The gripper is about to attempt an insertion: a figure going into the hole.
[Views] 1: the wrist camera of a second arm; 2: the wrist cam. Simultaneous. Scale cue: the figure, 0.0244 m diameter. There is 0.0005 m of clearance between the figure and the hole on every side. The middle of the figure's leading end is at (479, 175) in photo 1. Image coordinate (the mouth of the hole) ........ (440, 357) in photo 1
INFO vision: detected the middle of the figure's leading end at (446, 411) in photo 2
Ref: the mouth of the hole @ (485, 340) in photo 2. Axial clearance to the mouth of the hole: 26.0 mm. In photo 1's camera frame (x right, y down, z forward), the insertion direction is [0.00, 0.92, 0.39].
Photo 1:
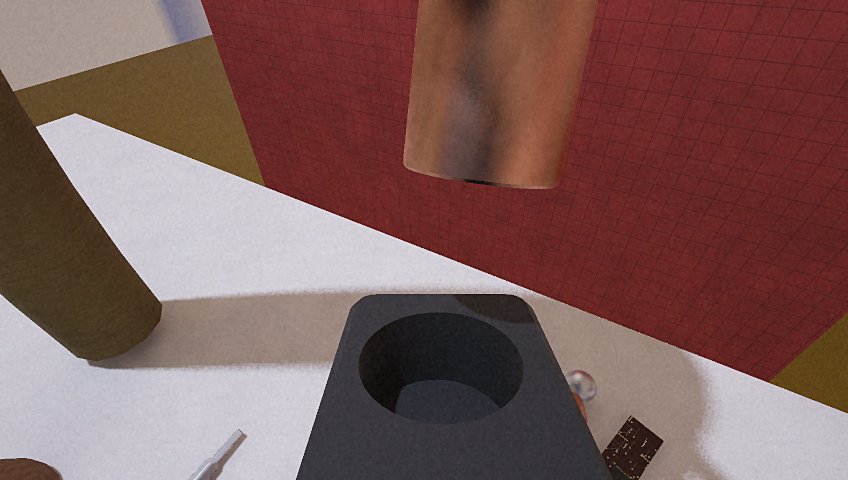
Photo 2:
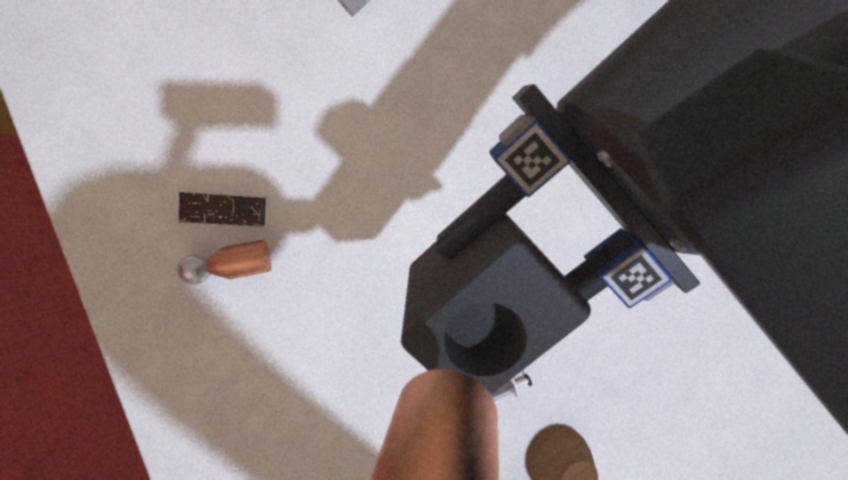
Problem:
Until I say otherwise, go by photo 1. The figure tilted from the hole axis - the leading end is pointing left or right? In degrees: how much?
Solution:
6° left
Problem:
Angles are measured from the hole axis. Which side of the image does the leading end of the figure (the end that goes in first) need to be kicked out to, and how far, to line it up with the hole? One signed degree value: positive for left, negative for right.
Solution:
-6°
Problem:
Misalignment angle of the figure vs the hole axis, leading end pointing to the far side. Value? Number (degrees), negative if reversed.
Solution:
-7
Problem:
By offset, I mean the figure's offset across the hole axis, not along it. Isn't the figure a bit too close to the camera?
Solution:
No
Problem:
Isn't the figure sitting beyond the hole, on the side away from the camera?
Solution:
Yes
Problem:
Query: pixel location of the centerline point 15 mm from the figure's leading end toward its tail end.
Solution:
(494, 73)
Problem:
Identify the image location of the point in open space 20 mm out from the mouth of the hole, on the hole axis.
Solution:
(442, 239)
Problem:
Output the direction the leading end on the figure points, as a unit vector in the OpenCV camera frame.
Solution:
[-0.12, 0.95, 0.28]
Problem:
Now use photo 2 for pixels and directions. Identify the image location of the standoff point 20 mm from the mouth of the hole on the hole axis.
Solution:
(496, 382)
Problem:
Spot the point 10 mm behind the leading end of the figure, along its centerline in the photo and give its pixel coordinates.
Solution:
(441, 443)
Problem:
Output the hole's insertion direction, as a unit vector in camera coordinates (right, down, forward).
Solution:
[0.01, -0.28, 0.96]
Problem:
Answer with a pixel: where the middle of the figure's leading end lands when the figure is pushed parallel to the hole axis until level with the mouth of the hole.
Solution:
(442, 352)
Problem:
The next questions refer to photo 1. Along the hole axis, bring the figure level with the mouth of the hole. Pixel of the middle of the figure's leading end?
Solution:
(471, 313)
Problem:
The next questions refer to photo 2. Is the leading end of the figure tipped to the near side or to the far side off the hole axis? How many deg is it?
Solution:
2° to the far side
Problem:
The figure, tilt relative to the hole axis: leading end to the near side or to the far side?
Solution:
Far side
